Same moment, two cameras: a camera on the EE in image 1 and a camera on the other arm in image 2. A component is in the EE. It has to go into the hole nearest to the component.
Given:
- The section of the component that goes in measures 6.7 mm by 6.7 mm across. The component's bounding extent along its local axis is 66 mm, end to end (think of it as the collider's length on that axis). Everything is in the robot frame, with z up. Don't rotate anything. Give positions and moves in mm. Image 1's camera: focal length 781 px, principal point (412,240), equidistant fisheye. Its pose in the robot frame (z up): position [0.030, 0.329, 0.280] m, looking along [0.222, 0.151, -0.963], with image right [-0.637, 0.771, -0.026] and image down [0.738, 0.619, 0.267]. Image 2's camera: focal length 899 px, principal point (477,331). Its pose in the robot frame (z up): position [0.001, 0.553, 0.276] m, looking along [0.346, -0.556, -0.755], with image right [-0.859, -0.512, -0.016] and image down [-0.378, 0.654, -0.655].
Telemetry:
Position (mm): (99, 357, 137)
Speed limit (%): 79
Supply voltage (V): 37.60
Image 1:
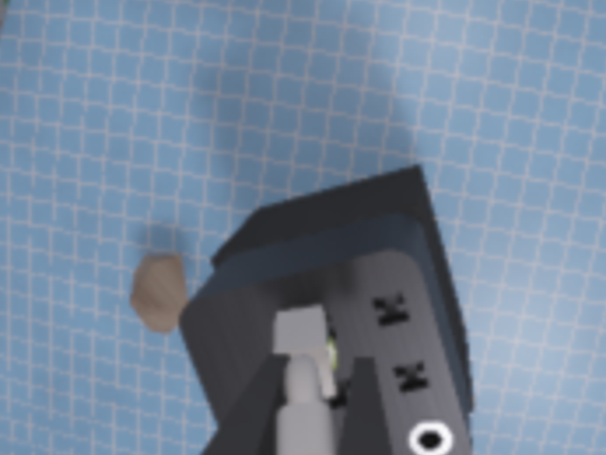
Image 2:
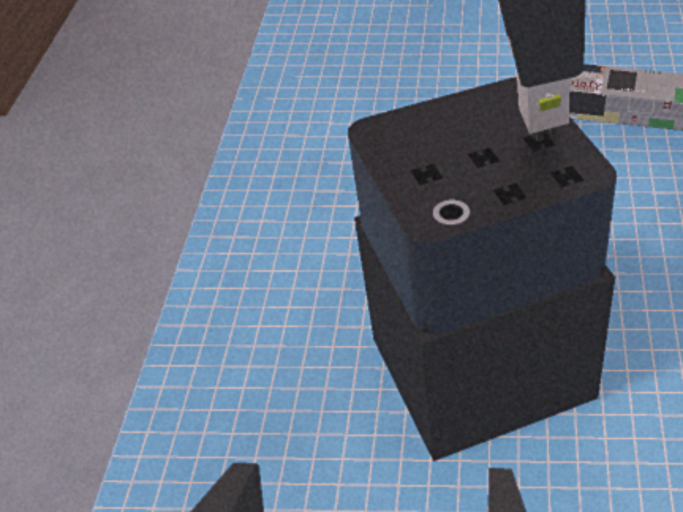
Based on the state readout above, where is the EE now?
(99, 357, 137)
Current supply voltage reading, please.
37.60 V
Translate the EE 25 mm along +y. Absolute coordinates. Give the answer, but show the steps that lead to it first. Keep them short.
Now at (99, 357, 137)
Move by (0, 25, 0)
x: 99 + 0 = 99
y: 357 + 25 = 382
z: 137 + 0 = 137
Final answer: (99, 382, 137)
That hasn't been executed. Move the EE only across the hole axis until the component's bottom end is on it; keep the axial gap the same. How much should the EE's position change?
(0, 4, 0)
